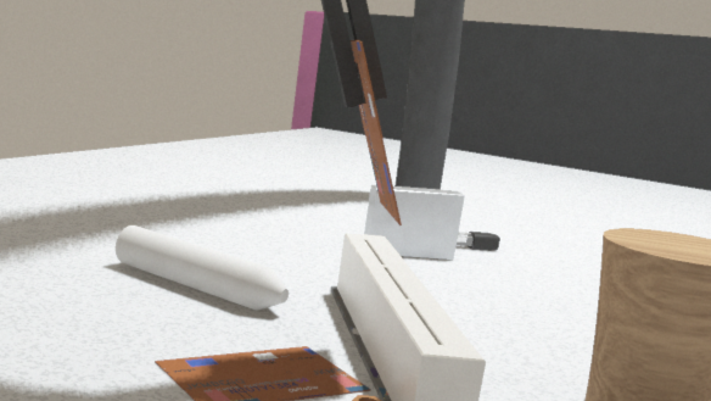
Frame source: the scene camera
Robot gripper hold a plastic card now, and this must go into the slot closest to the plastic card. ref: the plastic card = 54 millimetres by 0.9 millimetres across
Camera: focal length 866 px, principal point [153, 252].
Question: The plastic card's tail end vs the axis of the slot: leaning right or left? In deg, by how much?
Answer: Left, 19.7°
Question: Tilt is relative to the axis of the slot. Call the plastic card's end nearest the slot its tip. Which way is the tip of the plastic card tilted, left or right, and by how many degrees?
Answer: Right, 19.7 degrees
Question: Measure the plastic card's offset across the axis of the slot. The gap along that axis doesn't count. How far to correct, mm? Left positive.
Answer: -8 mm
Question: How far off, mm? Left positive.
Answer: 8 mm
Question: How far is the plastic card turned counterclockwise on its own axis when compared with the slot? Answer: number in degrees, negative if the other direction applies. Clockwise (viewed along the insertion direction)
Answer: -1.5
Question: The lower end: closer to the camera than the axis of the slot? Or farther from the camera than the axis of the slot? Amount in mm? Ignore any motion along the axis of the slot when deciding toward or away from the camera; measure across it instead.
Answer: Can't tell exactly from this view: probably between 8 mm closer and 2 mm farther. A closer look or another angle would help.
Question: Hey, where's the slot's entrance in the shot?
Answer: [396, 282]
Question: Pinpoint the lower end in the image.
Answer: [390, 213]
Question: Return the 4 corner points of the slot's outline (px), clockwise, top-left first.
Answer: [384, 267], [387, 267], [409, 298], [406, 298]
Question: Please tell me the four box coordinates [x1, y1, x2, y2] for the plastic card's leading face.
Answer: [380, 203, 401, 225]
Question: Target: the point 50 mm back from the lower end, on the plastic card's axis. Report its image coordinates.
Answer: [368, 114]
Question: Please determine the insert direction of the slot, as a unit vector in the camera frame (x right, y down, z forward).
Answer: [-0.08, 0.96, 0.27]
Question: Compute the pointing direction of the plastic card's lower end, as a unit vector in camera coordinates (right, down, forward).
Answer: [0.27, 0.94, 0.22]
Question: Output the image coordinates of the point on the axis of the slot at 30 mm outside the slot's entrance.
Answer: [405, 224]
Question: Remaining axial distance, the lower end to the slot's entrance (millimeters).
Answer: 35 mm
